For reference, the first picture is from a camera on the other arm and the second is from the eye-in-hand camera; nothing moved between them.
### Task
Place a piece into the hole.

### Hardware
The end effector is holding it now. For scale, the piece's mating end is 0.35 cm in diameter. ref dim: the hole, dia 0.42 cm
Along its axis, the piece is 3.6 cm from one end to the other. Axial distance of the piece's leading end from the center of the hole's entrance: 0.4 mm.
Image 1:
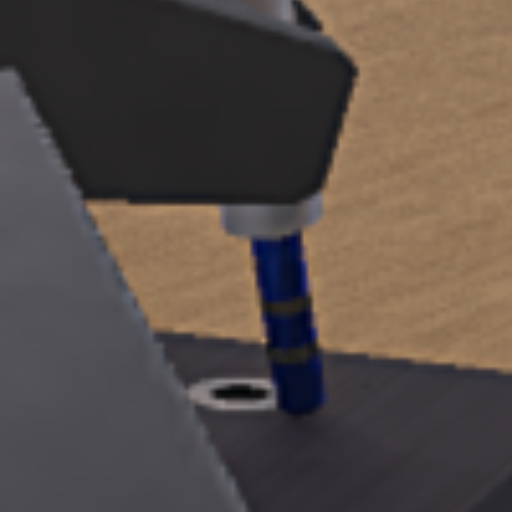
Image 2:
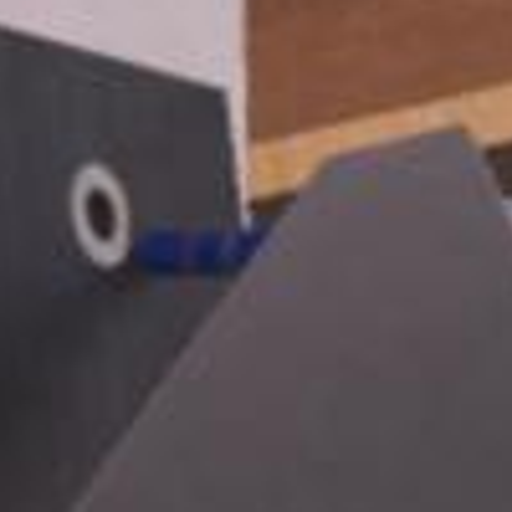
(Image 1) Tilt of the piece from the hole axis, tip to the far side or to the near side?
far side
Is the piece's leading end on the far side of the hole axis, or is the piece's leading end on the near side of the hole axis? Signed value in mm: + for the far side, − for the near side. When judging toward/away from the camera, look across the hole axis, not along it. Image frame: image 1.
-4.6
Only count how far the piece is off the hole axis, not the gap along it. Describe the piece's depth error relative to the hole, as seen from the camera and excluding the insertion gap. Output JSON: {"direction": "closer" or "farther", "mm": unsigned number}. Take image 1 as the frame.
{"direction": "closer", "mm": 4.6}
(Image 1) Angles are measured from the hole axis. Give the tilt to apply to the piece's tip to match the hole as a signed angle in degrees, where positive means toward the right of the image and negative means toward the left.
-9°
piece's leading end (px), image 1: (302, 408)
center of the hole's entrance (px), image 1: (240, 394)
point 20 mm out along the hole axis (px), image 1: (241, 111)
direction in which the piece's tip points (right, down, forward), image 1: [0.17, 0.93, 0.34]
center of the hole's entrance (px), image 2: (100, 214)
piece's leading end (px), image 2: (149, 254)
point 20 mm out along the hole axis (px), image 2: (343, 158)
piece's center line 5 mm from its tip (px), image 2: (203, 253)
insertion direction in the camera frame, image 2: [-0.91, 0.23, 0.35]
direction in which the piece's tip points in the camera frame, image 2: [-0.88, 0.07, 0.47]
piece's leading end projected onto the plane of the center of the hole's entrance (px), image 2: (144, 255)
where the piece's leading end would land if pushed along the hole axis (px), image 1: (302, 414)
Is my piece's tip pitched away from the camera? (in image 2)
Yes.
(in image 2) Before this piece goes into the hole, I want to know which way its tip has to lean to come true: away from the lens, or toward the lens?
Toward the lens
